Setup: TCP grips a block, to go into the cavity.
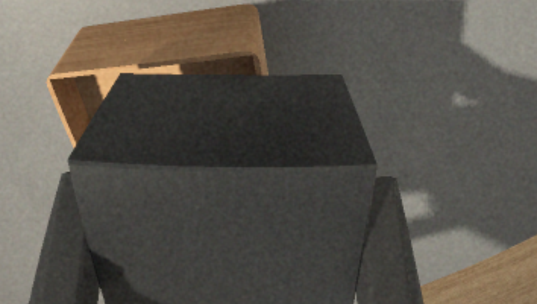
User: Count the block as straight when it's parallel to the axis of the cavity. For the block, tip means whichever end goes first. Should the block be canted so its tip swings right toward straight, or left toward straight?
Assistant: Left

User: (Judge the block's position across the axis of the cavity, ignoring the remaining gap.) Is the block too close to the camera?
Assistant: Yes.

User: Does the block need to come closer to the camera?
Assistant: No.

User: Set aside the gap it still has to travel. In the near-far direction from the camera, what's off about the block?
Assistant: It's too near the camera.

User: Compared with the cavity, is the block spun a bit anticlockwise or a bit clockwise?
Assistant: clockwise

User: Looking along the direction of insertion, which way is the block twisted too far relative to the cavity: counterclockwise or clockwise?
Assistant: clockwise

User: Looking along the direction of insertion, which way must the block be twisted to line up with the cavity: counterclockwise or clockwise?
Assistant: counterclockwise

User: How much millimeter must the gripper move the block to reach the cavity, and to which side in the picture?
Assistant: 18.2 mm to the left

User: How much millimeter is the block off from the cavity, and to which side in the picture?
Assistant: 18.2 mm to the right

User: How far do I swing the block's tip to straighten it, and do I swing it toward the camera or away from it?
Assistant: 7.8°, toward the camera
